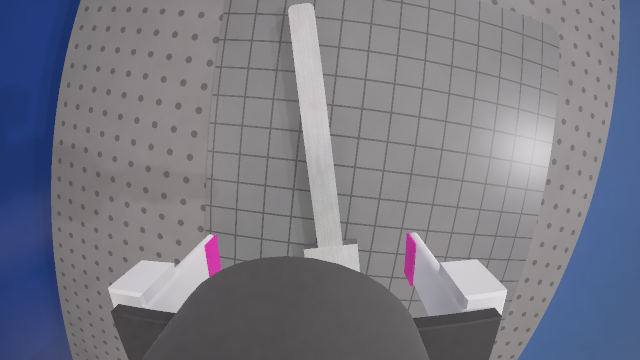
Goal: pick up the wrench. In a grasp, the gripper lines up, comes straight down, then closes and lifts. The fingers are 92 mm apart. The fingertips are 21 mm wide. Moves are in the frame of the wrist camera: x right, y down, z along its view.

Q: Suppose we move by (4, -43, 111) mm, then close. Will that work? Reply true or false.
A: false

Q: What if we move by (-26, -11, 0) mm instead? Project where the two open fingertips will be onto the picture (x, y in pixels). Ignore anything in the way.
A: (172, 230) and (353, 231)

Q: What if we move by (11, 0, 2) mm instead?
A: (241, 254) and (425, 251)

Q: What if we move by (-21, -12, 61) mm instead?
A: (217, 216) and (351, 215)

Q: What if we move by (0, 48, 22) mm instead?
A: (235, 322) and (391, 322)

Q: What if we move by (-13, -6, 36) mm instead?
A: (217, 231) and (368, 230)

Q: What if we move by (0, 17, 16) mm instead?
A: (229, 276) and (396, 276)

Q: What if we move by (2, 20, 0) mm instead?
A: (225, 292) and (406, 291)
